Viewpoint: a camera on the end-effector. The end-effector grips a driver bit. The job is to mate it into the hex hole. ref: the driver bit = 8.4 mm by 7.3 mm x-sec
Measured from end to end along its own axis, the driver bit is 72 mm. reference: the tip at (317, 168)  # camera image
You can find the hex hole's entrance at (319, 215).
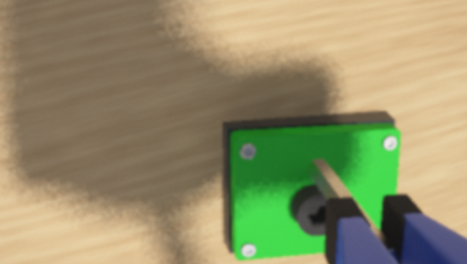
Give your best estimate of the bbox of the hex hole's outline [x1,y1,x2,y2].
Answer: [309, 206, 329, 224]
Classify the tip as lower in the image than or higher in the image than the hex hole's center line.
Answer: Higher
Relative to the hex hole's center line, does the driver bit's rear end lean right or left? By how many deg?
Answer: Left, 1°
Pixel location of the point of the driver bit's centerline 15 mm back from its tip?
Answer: (328, 183)
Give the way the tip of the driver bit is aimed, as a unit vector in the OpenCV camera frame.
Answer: [-0.10, -0.29, 0.95]
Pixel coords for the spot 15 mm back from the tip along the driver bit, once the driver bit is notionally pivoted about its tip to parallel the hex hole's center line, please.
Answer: (328, 183)
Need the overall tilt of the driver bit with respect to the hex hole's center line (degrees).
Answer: 1°
